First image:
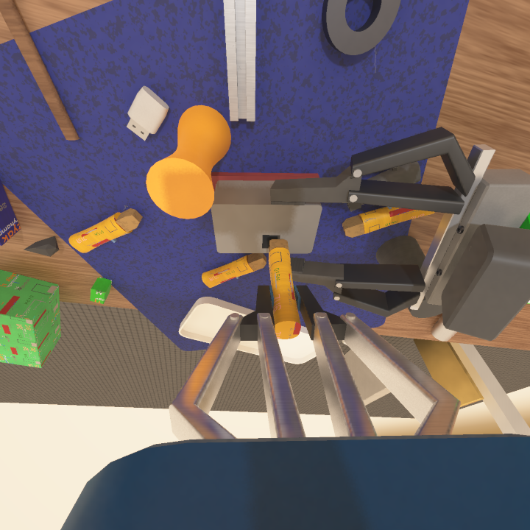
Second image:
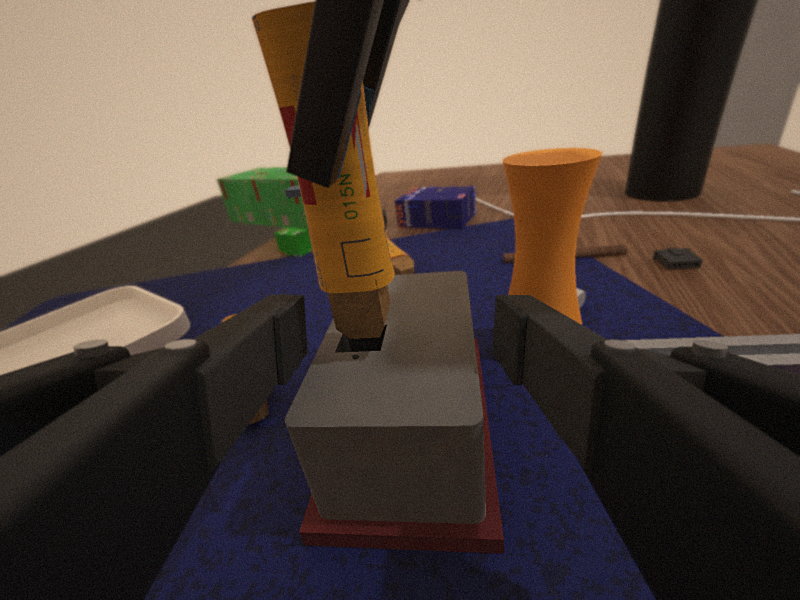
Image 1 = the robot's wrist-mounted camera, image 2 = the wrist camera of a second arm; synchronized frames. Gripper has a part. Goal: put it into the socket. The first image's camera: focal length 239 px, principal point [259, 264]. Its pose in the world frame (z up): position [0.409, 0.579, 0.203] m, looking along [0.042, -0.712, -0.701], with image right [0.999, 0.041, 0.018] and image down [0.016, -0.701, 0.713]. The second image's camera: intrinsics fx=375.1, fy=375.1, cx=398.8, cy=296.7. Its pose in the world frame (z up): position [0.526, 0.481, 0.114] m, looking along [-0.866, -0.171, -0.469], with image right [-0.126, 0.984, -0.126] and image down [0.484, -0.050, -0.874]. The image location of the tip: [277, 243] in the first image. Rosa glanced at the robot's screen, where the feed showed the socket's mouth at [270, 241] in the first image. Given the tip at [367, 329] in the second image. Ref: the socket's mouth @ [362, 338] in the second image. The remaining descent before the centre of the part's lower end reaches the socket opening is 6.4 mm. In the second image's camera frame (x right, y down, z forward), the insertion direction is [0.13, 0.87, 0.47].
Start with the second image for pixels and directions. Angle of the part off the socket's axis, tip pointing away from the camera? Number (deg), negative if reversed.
0
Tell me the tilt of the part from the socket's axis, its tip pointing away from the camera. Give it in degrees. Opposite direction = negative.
0
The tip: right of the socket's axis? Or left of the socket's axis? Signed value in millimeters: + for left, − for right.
-2.2
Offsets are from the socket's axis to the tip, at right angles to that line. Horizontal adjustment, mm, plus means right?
-2.2 mm
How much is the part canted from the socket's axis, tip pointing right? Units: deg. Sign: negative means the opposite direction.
0
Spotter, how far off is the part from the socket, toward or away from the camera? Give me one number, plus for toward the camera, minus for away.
+5.8 mm
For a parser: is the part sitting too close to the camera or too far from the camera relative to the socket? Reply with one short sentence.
It is too close to the camera.
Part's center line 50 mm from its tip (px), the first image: [282, 290]
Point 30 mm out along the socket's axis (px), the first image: [272, 266]
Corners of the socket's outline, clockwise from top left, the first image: [262, 234], [280, 235], [278, 248], [262, 248]
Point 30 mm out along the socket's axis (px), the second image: [344, 254]
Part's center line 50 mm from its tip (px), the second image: [333, 161]
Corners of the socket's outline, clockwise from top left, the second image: [345, 326], [387, 324], [380, 350], [334, 352]
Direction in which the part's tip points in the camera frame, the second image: [0.13, 0.87, 0.47]
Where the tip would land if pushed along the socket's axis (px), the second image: [370, 346]
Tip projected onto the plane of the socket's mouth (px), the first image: [276, 238]
